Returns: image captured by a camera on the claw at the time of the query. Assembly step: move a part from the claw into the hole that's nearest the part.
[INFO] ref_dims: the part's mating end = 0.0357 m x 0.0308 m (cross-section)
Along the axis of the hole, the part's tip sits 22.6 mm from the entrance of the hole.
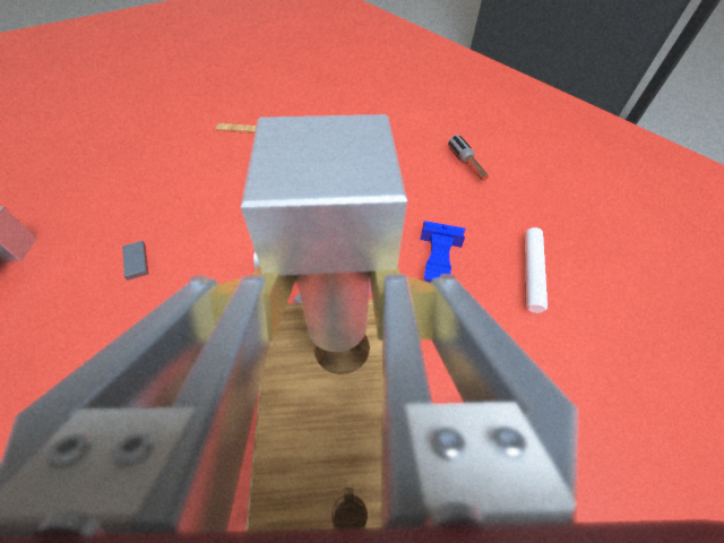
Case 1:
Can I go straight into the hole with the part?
Not yet. Move the part 1.7 mm right and 2.3 mm closer to the camera. Then push it straight in.
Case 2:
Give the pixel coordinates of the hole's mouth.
(341, 347)
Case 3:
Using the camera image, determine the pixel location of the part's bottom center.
(337, 324)
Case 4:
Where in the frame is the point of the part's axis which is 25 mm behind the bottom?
(335, 297)
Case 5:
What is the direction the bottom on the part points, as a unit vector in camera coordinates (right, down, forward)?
[-0.02, 0.62, 0.79]
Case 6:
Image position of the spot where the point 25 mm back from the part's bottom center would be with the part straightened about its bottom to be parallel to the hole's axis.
(335, 298)
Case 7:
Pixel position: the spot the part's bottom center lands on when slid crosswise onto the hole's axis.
(340, 328)
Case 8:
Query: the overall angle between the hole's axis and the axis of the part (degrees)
1
